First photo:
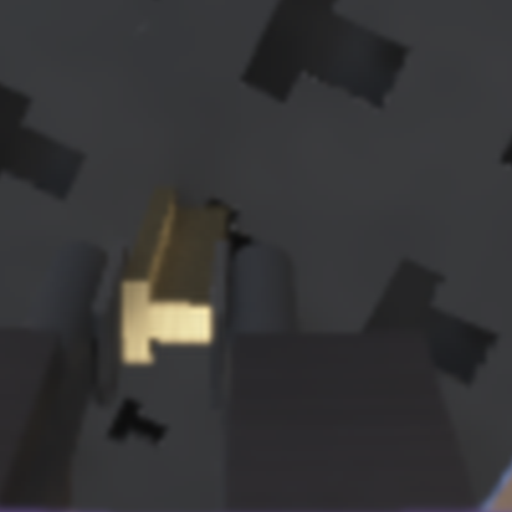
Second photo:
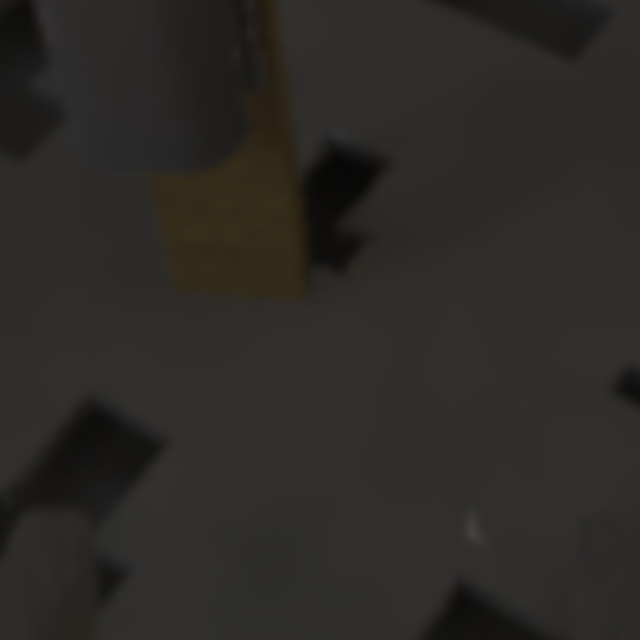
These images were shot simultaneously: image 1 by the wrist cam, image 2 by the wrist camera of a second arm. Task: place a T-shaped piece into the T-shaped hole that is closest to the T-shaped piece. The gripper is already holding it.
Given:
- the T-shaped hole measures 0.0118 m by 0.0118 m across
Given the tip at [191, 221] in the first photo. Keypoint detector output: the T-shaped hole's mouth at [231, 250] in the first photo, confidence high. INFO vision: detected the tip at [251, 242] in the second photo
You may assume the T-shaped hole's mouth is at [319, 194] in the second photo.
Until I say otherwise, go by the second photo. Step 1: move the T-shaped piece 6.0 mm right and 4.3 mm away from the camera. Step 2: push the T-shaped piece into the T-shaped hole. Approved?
Not yet. Turn the T-shaped piece 26° clockwise, as seen from its back end. Then make that move, and slide it straight in.
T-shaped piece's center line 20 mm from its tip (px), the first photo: [179, 273]
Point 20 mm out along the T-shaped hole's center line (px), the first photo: [227, 304]
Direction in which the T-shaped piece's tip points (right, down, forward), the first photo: [0.03, -0.20, 0.98]
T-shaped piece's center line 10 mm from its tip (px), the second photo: [238, 164]
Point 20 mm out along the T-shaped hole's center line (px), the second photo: [299, 23]
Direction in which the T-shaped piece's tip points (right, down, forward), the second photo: [0.07, 0.45, 0.89]
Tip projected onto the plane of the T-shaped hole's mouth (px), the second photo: [251, 245]
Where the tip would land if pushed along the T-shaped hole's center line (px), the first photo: [191, 220]
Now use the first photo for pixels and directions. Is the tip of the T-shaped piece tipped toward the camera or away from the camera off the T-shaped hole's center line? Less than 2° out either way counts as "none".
none
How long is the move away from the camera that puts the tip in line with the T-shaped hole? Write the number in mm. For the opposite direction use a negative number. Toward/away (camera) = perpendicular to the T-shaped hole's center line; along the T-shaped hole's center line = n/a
3.9
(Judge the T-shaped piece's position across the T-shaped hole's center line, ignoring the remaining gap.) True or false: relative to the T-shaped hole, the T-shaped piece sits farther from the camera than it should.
False
